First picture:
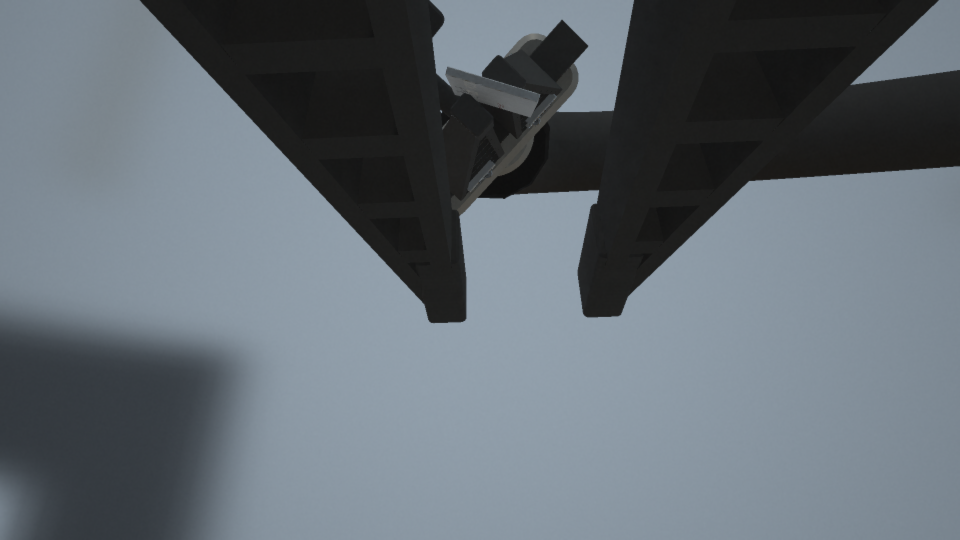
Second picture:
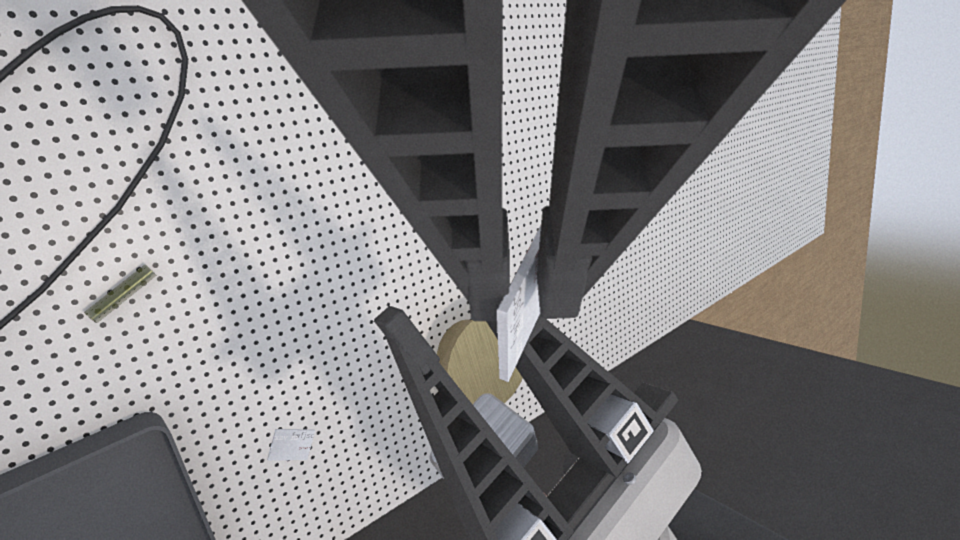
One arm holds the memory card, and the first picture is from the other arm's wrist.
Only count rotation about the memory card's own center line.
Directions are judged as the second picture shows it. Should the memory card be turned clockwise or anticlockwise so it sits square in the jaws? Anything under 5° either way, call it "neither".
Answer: anticlockwise
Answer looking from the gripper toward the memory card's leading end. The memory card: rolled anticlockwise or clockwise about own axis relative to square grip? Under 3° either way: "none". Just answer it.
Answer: clockwise
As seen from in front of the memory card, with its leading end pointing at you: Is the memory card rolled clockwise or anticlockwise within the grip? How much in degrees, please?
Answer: 26° anticlockwise
